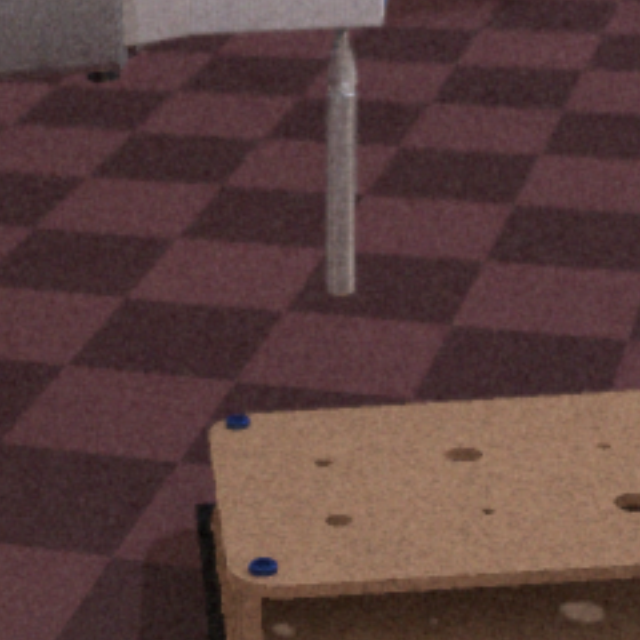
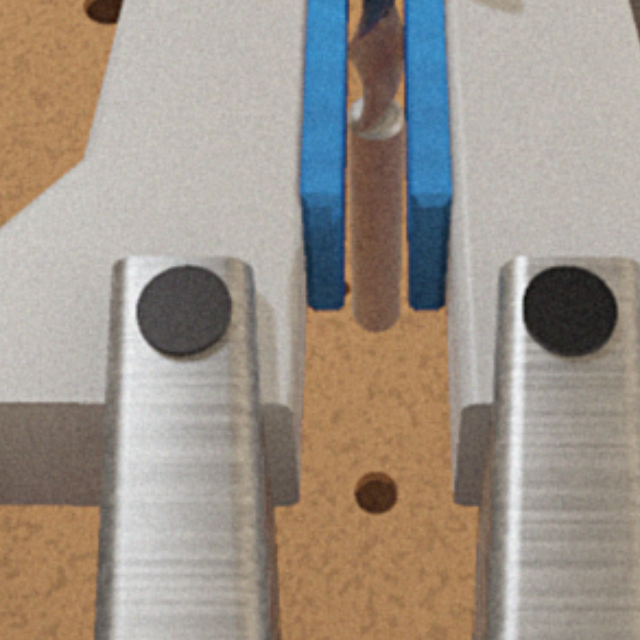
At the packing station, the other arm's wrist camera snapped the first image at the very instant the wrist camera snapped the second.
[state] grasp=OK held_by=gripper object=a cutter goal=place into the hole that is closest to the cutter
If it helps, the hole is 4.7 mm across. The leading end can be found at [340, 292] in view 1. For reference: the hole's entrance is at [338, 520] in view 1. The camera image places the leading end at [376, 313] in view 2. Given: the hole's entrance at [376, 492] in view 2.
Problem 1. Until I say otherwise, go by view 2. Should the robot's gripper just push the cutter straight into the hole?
Yes. It's lined up and straight, so slide it straight in.
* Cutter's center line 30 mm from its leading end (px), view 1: [341, 86]
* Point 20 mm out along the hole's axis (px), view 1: [339, 404]
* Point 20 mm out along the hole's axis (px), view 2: [376, 406]
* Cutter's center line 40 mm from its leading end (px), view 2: [375, 20]
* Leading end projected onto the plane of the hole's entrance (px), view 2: [375, 491]
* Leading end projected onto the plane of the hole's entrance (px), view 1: [339, 520]
